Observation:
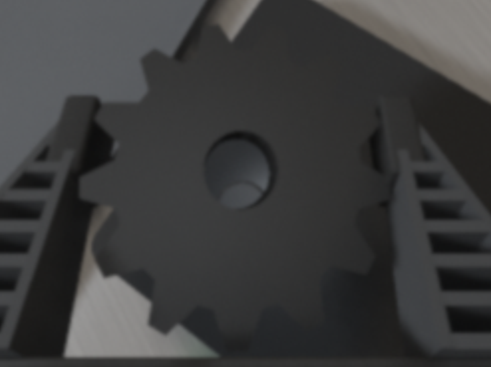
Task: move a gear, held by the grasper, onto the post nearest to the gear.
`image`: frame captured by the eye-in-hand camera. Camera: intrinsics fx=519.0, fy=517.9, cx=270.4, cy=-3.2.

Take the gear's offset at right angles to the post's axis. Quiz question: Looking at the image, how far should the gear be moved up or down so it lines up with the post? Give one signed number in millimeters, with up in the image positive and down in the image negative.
-7 mm
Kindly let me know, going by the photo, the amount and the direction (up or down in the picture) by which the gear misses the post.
Up, 7 mm
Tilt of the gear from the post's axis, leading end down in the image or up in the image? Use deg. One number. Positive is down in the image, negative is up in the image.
0
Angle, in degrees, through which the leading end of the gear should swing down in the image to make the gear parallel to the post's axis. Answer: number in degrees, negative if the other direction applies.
0
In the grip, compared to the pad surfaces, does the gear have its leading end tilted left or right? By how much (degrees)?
7 degrees left
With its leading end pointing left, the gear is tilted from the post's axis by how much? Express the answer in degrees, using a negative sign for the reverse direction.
8
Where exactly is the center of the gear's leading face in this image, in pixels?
(236, 173)
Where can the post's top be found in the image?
(242, 209)
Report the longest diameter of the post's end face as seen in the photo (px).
53
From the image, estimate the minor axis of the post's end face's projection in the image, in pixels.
48
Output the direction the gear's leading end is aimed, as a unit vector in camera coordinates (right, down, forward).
[-0.12, 0.37, 0.92]
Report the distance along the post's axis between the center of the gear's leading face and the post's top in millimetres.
Hard to tell when looking along the axis: roughly 0 to 10 mm. A side view would settle it.
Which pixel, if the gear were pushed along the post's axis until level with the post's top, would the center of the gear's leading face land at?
(237, 174)
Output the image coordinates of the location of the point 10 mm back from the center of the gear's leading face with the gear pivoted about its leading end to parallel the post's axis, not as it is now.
(232, 170)
